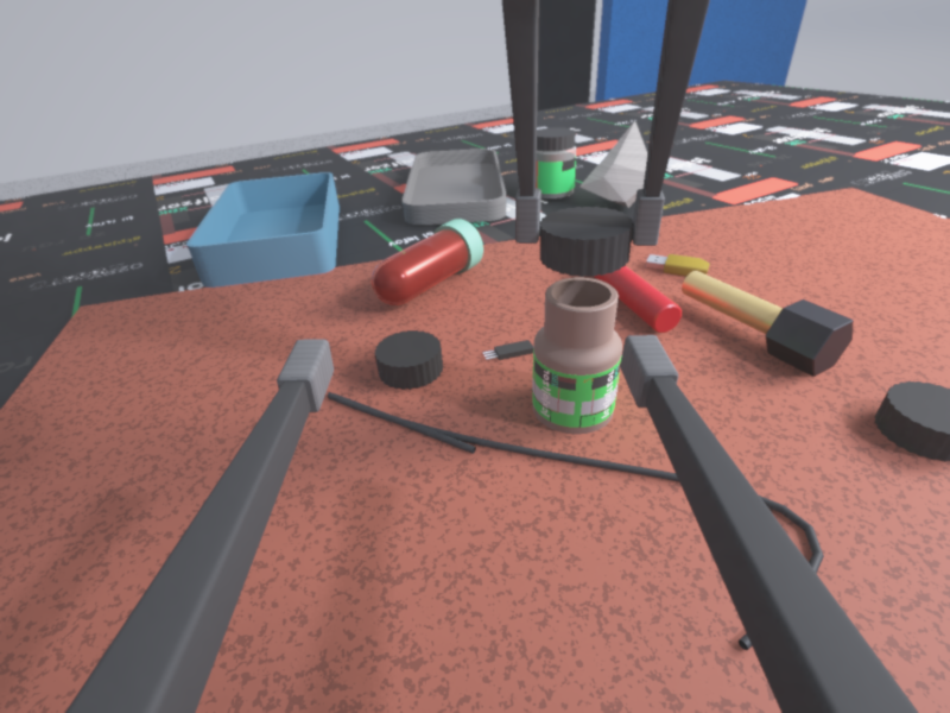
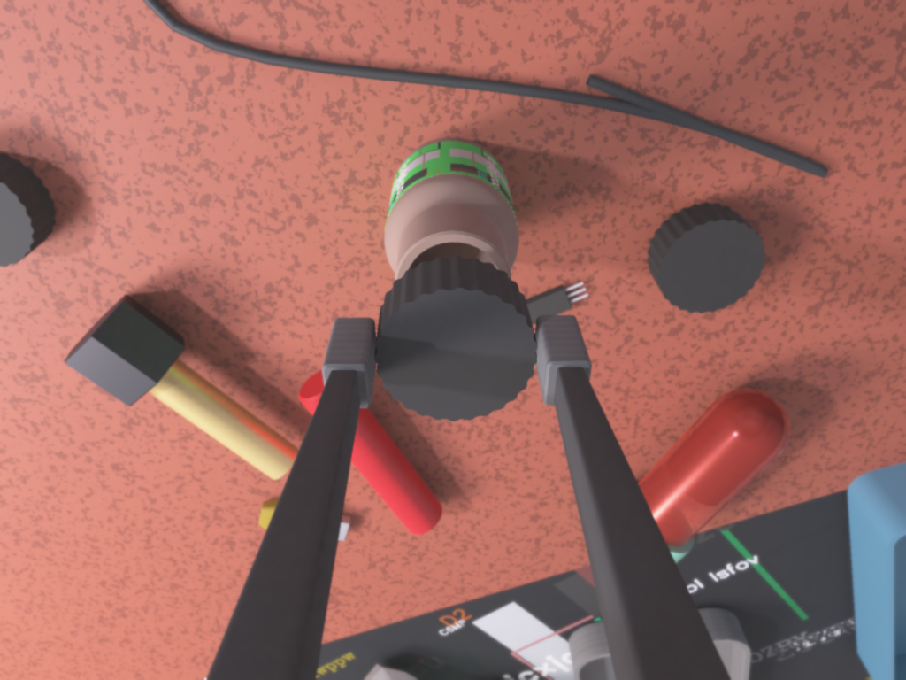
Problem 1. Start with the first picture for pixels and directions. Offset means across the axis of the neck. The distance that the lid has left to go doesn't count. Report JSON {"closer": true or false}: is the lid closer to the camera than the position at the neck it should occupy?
{"closer": false}

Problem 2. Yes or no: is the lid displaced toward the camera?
No

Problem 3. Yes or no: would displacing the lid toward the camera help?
Yes
